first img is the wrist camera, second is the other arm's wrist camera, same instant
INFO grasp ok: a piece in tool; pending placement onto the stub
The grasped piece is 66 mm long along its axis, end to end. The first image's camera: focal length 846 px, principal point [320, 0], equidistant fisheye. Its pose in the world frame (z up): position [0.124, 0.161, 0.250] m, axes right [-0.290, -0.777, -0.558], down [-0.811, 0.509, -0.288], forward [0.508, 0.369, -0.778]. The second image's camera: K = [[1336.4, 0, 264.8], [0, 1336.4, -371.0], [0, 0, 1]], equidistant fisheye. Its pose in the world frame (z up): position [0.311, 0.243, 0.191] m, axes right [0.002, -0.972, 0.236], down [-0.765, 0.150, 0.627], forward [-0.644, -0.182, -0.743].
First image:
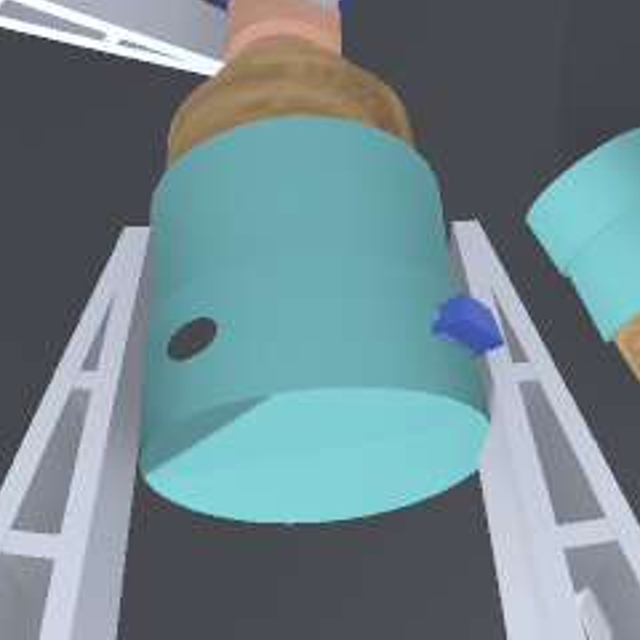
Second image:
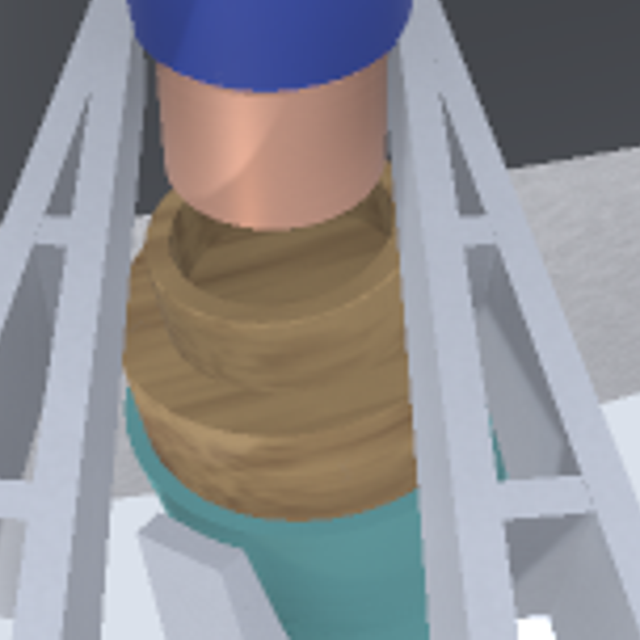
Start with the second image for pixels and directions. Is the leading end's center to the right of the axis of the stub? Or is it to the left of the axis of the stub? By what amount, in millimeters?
Right, 0.4 mm
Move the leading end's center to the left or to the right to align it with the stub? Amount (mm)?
Left, 0.4 mm
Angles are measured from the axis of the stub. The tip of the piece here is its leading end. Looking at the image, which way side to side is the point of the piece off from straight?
Left
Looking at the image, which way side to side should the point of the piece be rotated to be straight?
Right
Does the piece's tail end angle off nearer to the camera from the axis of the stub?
Yes
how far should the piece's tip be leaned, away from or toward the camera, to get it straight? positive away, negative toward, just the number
-2°
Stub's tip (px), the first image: [283, 68]
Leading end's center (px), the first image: [286, 105]
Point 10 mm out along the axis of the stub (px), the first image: [282, 111]
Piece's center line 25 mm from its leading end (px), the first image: [296, 217]
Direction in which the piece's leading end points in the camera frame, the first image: [-0.09, -0.59, 0.81]
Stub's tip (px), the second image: [275, 167]
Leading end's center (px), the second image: [280, 224]
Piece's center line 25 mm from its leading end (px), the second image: [315, 379]
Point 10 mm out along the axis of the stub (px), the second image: [277, 238]
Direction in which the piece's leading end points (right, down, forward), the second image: [-0.16, -0.94, -0.29]
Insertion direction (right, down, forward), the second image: [-0.03, -0.95, -0.32]
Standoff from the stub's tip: 8.5 mm
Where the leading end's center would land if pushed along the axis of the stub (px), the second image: [278, 163]
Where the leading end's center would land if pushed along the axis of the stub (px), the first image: [286, 68]
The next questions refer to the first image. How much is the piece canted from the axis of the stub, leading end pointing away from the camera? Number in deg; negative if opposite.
7
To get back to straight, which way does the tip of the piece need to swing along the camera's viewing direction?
Toward the camera
